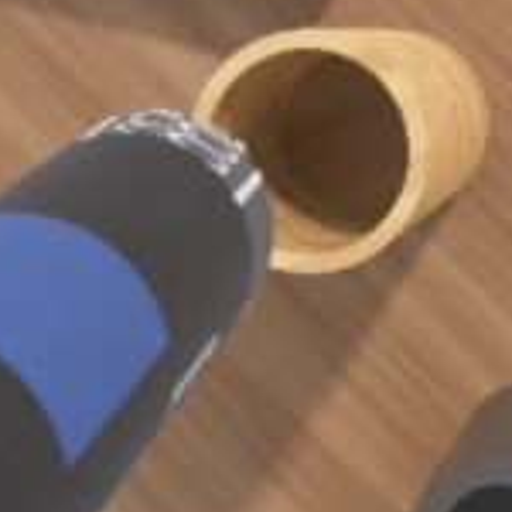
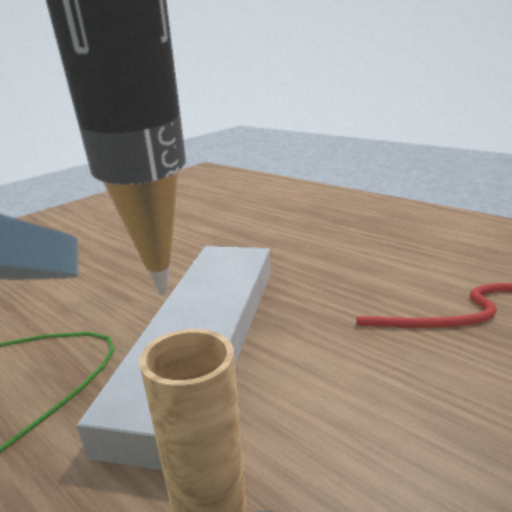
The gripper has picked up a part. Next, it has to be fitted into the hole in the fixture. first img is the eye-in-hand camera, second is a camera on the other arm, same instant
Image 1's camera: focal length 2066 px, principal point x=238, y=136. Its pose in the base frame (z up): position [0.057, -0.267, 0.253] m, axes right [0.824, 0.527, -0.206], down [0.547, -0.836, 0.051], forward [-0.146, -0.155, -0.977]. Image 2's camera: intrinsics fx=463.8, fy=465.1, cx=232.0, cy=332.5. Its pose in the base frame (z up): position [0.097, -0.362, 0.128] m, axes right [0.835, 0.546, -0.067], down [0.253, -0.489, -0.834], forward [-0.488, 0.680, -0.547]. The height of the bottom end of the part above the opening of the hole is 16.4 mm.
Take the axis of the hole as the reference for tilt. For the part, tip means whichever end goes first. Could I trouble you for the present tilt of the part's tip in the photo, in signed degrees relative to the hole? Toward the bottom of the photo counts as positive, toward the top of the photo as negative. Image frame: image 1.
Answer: -8°

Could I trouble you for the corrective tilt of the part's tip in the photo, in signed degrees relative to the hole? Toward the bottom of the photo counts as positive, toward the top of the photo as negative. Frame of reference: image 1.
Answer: +8°

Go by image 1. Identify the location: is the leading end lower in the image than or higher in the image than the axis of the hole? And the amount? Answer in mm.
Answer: 1.0 mm higher

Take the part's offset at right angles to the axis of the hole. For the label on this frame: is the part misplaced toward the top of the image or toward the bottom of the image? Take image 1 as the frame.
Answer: Top

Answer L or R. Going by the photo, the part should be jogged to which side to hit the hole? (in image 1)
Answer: R

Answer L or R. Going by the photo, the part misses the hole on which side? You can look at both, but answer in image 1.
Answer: L
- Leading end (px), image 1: x=234, y=150
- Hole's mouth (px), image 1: x=306, y=151
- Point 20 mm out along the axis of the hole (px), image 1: x=265, y=165
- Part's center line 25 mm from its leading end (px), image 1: x=169, y=215
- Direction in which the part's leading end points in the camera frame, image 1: [0.19, -0.19, 0.96]
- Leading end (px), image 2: x=163, y=292
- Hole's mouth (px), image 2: x=186, y=354
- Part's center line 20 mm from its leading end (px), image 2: x=147, y=209
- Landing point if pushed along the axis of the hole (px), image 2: x=173, y=352
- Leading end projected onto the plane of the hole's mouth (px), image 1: x=271, y=140

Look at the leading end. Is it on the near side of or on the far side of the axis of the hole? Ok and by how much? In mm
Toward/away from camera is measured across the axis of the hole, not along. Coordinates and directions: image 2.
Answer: 1.7 mm to the far side

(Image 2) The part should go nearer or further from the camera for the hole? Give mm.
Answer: Nearer, 1.7 mm.
